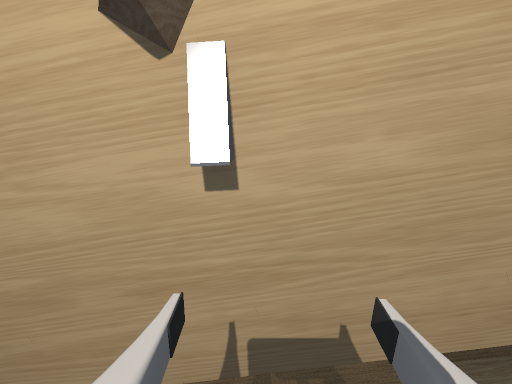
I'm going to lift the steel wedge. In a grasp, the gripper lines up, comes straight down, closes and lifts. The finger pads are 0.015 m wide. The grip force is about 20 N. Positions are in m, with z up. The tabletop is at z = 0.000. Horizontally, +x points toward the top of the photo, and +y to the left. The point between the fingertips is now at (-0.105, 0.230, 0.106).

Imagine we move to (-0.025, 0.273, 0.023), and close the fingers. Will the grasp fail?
Yes.

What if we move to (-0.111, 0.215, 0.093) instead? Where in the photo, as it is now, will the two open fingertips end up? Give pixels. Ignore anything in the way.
(224, 296) and (392, 301)

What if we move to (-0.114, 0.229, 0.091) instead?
(196, 299) and (360, 303)
